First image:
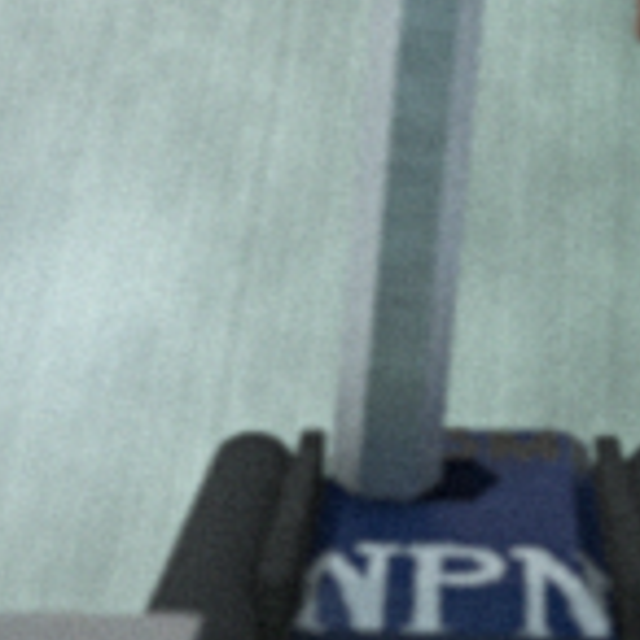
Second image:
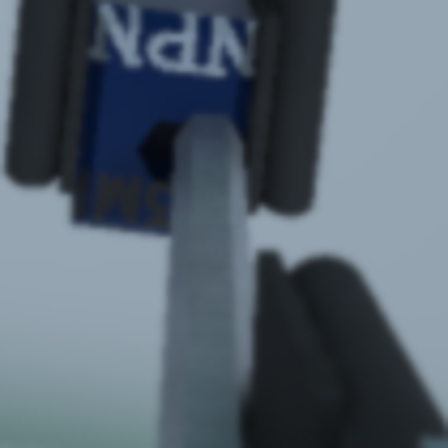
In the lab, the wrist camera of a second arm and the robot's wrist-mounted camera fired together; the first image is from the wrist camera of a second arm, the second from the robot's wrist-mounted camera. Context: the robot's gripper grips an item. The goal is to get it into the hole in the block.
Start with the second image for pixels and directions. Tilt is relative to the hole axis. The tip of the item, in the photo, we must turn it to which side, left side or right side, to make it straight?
left
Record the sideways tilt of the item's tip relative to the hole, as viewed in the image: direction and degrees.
Right, 5°
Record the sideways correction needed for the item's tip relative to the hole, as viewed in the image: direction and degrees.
Left, 5°
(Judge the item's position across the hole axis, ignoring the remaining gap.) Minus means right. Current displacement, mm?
-4.2 mm
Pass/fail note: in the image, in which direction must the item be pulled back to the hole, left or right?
Left
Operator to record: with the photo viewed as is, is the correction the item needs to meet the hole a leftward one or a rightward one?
Leftward
